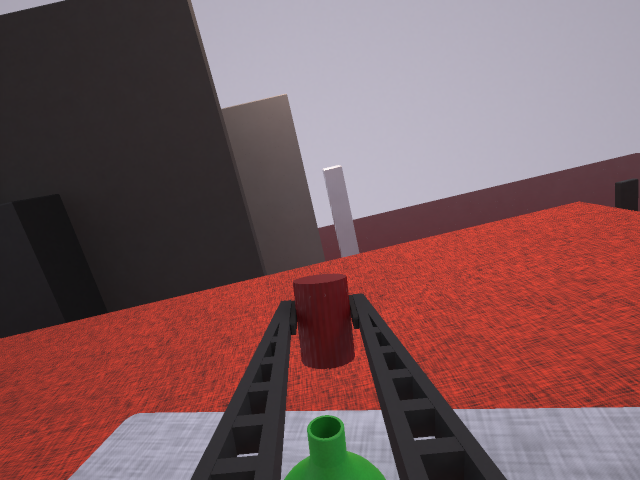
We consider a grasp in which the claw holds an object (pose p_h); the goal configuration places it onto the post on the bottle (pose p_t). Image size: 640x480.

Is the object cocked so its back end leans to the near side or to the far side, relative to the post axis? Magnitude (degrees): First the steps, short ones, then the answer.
Leading end at (328, 357)
20 mm back along its center line: (322, 303)
If it were straight, that would be at (323, 305)
The difference has a component of 2.4 px to the far side
At about 1.0 px/mm, that's 2.4 / 1.0 = 2.4 mm
Its back end leans asin(2.4 / 20) = 7° that way, so its leading end points to the near side
So: 7° to the far side

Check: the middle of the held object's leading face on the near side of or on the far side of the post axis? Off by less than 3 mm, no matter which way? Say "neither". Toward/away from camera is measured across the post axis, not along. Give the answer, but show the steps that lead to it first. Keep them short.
Leading end at (328, 357), post at (325, 427)
Gap along the axis ≈ 31.6 mm
Pushed straight on, it lands at (336, 434)
Its miss has a component of 8.4 px to the near side
Scale that way ≈ 1.82 px/mm
Offset = 8.4 / 1.82 = 4.6 mm
So: Near side

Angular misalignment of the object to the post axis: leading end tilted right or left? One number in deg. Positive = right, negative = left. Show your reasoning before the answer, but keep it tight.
Leading end at (328, 357)
20 mm back along its center line: (322, 303)
If it were straight, that would be at (323, 305)
The difference has a component of 0.3 px left
At about 2.81 px/mm, that's 0.3 / 2.81 = 0.1 mm
Its back end leans asin(0.1 / 20) = 0° that way
So: 0

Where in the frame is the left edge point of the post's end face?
(306, 429)

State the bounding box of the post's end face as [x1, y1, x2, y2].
[307, 414, 344, 440]

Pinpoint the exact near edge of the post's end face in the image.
(326, 440)

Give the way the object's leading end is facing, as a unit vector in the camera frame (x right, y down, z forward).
[0.11, 0.99, 0.06]

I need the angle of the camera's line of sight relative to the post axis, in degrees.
52

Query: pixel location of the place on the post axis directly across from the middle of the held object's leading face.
(317, 352)
